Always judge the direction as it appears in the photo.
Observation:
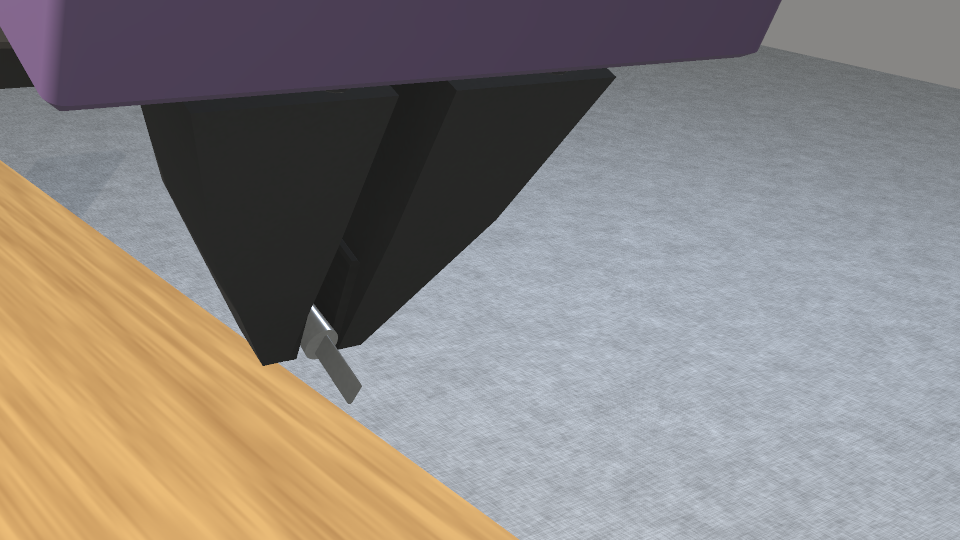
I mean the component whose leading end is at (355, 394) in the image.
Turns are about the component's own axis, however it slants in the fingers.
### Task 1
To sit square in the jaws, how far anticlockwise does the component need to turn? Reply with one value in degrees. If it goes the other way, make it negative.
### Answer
16
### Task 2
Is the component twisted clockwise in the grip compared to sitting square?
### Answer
yes
